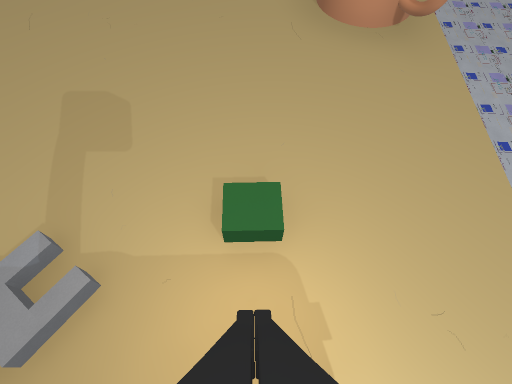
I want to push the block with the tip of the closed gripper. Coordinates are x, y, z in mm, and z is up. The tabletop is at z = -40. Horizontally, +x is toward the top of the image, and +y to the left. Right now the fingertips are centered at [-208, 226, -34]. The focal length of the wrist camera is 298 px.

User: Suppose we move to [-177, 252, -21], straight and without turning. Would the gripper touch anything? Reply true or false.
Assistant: false

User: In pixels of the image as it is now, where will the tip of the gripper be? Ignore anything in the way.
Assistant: [196, 244]
